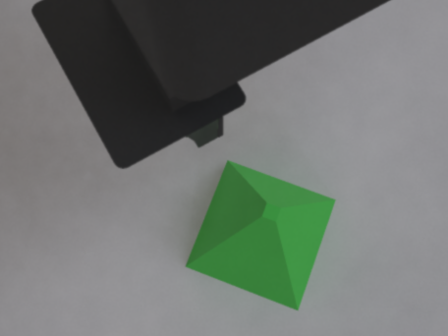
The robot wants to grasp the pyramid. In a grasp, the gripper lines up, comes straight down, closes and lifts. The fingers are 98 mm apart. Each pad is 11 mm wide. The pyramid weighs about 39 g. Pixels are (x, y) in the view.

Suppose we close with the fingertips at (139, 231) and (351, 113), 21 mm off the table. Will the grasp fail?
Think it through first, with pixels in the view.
Way in: clear.
The fingers overlap it by 6 mm from their tips.
They meet a corner or a slope.
That's too steep for friction to hold.
Answer: Yes
